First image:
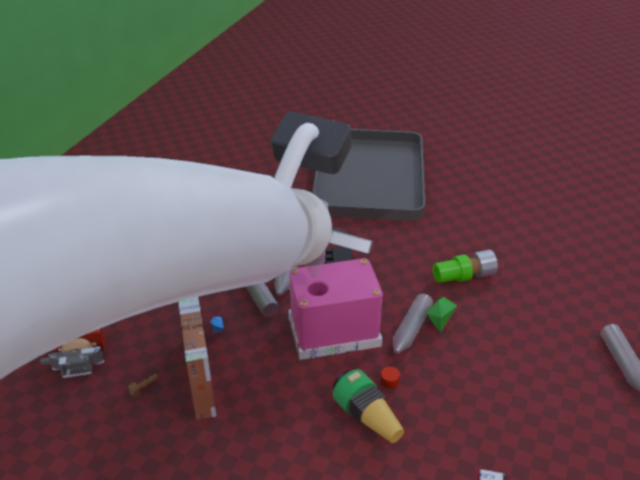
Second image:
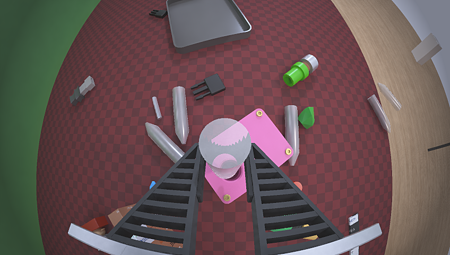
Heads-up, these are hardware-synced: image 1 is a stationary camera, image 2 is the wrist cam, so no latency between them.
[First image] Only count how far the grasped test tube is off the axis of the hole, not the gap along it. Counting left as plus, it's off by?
4 mm
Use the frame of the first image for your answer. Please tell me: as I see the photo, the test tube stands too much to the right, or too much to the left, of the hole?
Too much to the left
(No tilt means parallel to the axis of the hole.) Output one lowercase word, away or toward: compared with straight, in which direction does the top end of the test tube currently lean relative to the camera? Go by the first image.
away
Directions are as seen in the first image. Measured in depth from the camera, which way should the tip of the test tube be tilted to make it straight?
Away from the camera
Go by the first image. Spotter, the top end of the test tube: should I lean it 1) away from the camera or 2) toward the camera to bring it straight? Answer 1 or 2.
2
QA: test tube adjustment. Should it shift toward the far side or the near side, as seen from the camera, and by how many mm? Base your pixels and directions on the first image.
Near side, 3 mm
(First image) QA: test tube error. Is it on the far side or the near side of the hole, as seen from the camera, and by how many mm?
Far side, 3 mm
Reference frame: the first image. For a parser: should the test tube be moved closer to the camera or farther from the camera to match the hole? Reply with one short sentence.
It should be moved closer to the camera.
